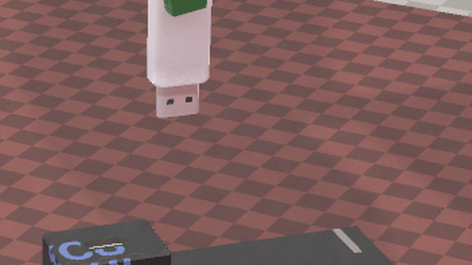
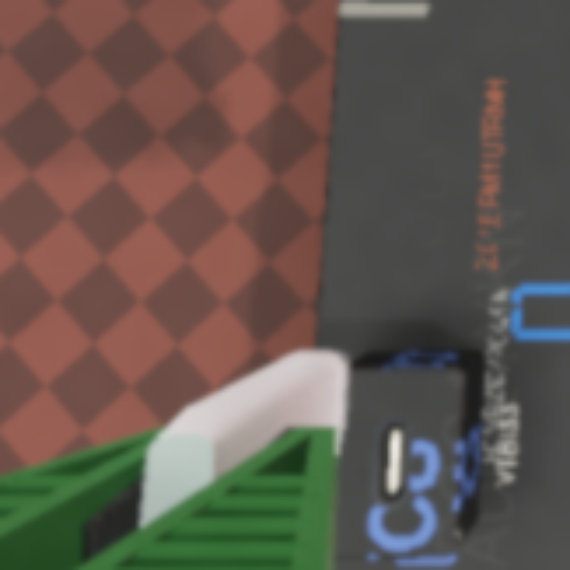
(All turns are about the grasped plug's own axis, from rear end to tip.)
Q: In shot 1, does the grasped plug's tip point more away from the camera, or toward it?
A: Away
